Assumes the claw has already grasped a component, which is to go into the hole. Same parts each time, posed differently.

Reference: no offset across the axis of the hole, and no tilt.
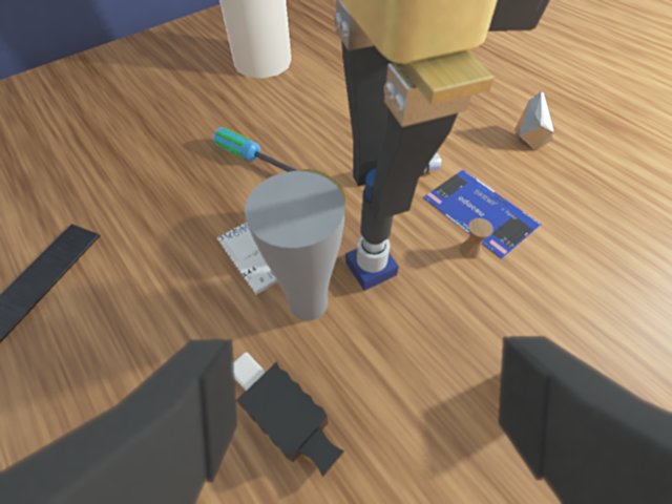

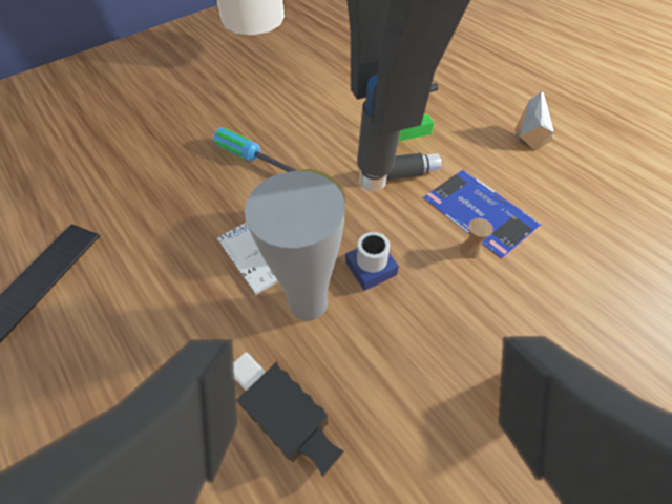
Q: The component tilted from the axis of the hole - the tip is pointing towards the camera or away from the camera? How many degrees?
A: 1° away
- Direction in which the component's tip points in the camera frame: [-0.03, 0.55, 0.84]

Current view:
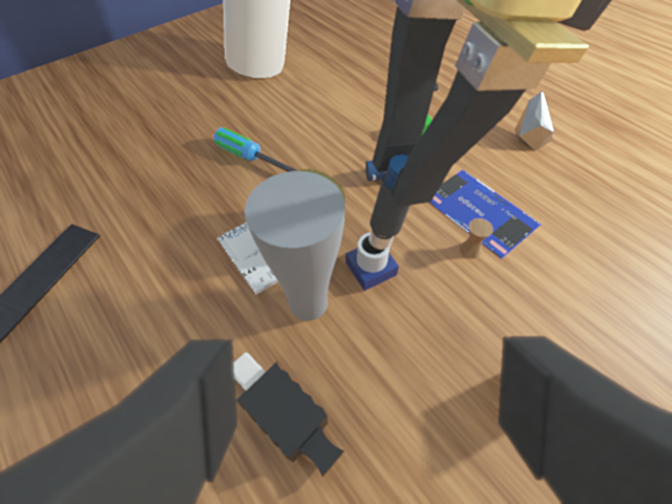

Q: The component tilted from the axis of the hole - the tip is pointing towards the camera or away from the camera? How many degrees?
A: 5° towards
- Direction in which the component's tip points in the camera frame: [-0.13, 0.62, 0.78]

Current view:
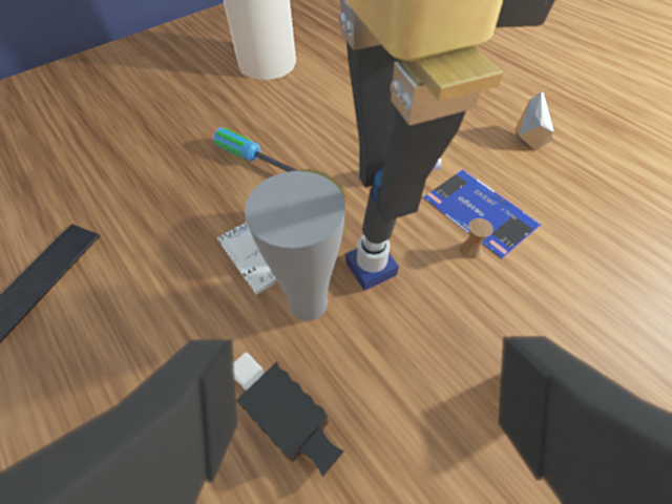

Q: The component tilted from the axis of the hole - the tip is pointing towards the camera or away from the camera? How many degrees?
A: 2° away
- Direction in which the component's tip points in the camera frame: [-0.07, 0.53, 0.84]

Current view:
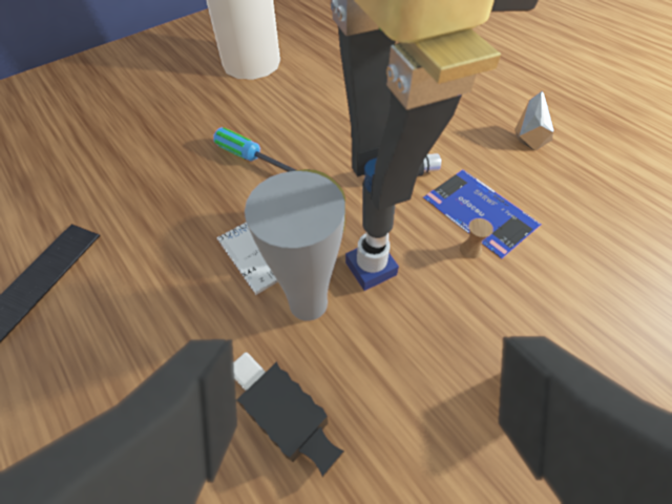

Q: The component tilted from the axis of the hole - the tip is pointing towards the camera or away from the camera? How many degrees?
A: 2° towards
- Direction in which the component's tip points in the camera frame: [0.05, 0.60, 0.80]

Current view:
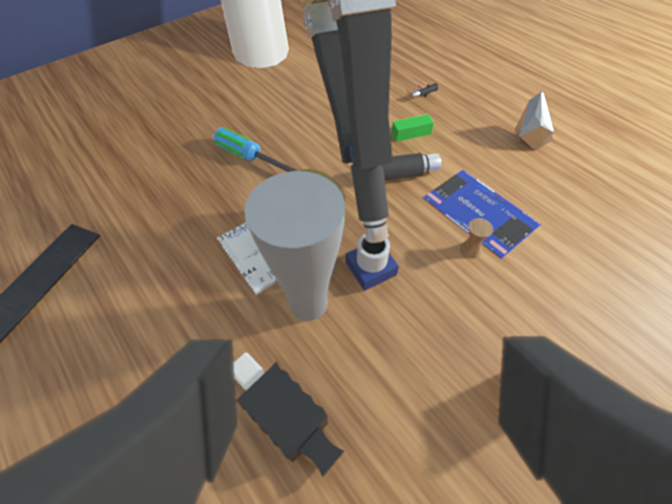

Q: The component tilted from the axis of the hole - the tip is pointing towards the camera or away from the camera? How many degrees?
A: 31° towards
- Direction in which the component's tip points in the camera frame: [0.17, 0.91, 0.38]

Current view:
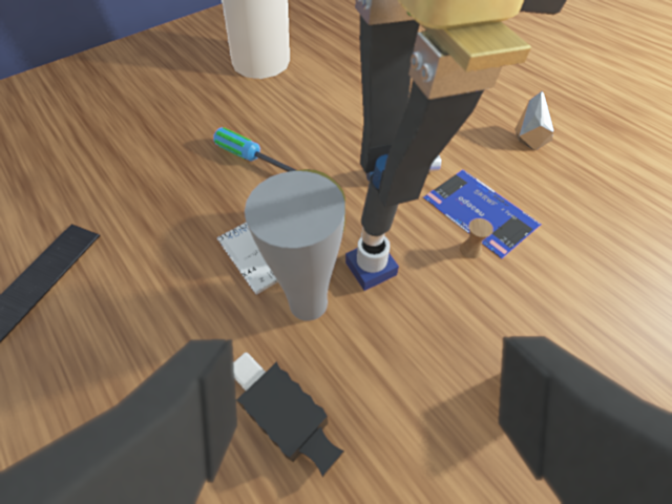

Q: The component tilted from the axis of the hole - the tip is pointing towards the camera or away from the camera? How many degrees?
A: 3° towards
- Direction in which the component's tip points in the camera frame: [-0.10, 0.59, 0.80]

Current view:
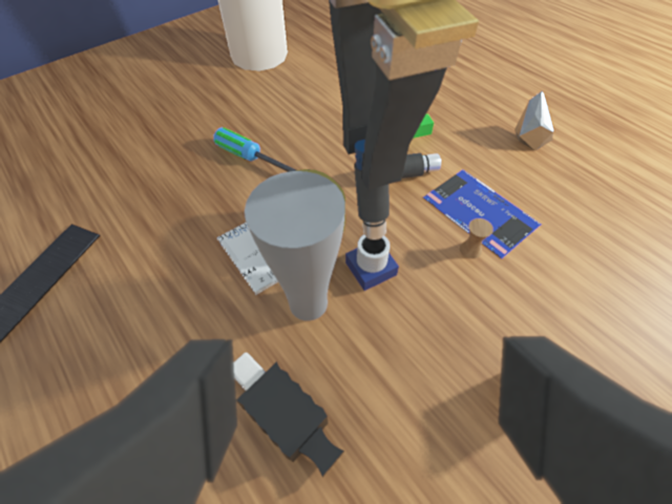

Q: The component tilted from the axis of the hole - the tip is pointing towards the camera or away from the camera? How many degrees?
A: 13° towards
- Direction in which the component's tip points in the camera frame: [0.10, 0.75, 0.65]
